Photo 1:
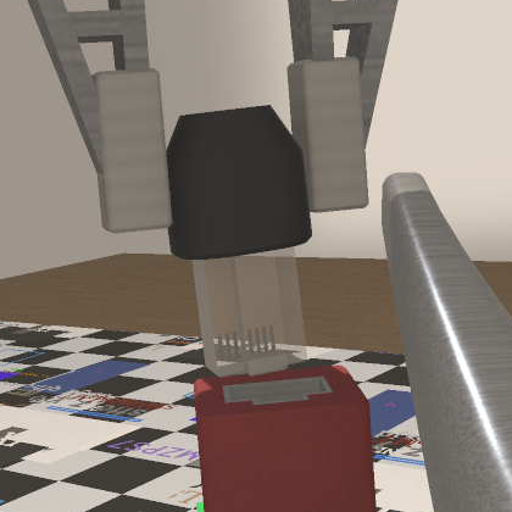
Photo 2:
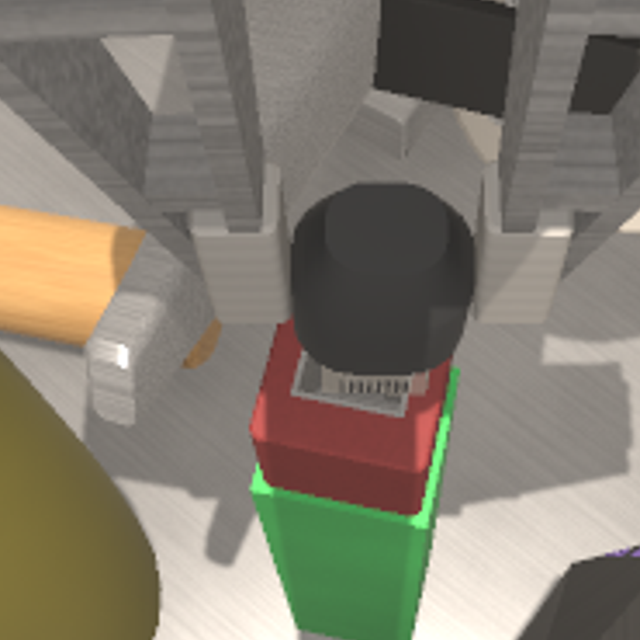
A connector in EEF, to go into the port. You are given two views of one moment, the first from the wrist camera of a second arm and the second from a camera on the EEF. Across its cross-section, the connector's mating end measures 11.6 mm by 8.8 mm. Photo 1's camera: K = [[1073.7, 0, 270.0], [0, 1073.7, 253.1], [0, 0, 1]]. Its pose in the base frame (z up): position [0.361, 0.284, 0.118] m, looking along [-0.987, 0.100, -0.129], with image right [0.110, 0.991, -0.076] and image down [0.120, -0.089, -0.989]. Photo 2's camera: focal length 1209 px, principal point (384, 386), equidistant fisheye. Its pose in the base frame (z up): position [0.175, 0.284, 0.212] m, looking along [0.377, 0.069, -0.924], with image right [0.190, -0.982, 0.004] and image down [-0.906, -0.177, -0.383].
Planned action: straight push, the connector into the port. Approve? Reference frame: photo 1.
Not yet. Swing the connector's top 2° right, pivoting on its tip. Turn it 12° clockwise, as seen from its top. Move the connector 2.3 mm right. Then push it straight in.
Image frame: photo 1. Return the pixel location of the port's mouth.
(276, 389)
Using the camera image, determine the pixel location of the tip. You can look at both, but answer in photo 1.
(256, 364)
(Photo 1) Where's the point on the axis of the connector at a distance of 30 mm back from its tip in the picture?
(227, 128)
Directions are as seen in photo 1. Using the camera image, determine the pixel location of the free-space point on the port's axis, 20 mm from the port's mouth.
(264, 233)
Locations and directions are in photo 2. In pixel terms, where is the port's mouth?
(354, 373)
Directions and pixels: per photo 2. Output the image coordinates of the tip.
(373, 367)
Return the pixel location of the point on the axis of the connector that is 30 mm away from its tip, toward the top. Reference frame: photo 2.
(385, 239)
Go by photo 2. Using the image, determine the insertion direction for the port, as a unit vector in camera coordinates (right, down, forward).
[0.00, 0.38, 0.92]
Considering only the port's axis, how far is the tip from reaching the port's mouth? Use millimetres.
3.4 mm
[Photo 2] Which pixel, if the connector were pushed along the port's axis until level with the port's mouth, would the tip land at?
(373, 378)
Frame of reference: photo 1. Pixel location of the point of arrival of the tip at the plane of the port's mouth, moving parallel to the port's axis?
(258, 390)
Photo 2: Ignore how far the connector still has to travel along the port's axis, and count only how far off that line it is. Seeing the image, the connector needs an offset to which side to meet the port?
The left
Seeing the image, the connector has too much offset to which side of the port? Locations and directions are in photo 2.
The right
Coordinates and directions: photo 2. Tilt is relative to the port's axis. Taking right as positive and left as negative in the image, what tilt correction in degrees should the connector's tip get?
2°
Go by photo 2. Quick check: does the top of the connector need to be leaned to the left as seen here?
Yes.
